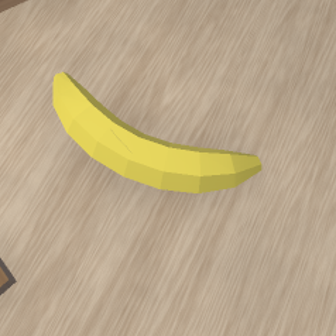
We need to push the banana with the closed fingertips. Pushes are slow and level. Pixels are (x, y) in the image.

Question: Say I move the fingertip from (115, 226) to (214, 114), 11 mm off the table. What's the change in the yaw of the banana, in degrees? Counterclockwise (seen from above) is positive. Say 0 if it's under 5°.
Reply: 46
